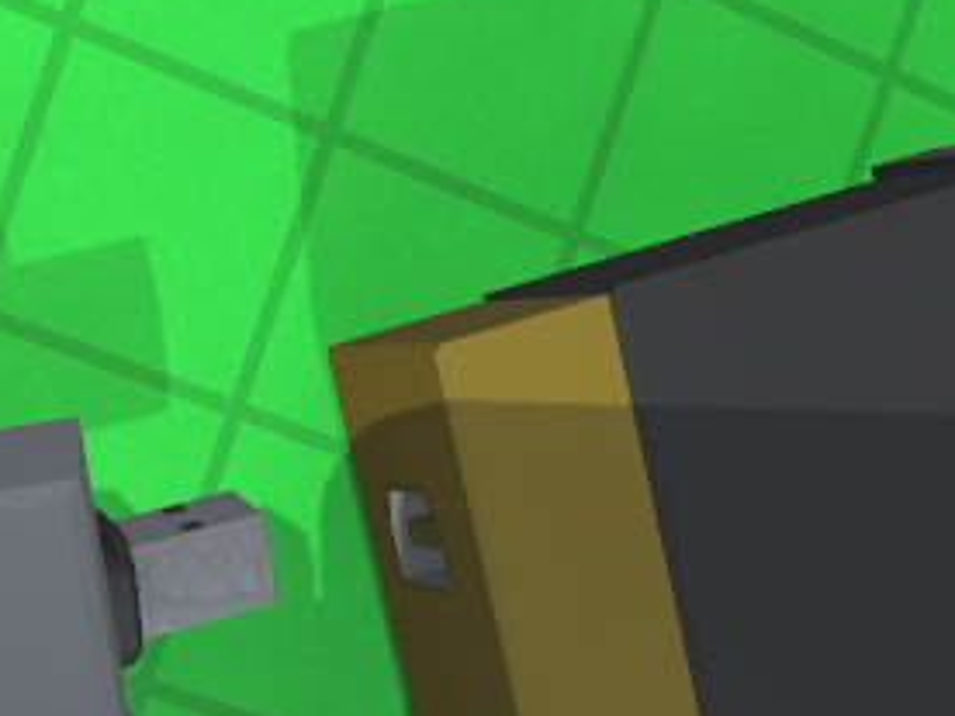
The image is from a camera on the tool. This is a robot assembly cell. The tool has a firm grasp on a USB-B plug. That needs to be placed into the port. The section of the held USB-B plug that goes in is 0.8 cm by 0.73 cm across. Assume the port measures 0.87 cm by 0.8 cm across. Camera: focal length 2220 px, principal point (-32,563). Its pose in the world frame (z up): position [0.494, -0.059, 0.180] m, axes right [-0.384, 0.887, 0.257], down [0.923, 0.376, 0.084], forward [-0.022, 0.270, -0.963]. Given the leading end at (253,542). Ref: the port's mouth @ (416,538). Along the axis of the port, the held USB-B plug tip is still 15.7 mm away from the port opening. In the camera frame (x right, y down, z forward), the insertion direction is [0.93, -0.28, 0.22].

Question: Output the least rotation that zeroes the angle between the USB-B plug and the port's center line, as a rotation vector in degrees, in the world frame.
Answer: [0, 0, 2]
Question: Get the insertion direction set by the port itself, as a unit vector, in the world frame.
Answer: [-0.63, 0.78, 0.00]
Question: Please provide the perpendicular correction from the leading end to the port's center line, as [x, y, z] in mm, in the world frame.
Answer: [3.6, 2.9, -4.4]
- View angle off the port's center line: 66 degrees
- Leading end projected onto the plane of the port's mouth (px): (428,487)
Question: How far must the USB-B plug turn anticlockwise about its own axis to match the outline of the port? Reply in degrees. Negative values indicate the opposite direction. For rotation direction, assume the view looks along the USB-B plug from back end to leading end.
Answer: 17
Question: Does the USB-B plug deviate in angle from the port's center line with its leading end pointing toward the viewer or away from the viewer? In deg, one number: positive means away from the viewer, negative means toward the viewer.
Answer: 0
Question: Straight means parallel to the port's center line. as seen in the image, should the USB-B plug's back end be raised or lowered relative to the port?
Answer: it should be lowered.
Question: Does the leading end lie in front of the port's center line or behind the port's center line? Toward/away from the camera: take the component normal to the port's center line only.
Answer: In front
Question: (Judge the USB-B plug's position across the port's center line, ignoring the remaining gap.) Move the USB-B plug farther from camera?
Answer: Yes
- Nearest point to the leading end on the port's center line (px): (246,592)
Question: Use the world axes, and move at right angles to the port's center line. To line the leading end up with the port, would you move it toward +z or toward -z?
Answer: -z
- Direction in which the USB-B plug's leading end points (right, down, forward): [0.94, -0.25, 0.23]
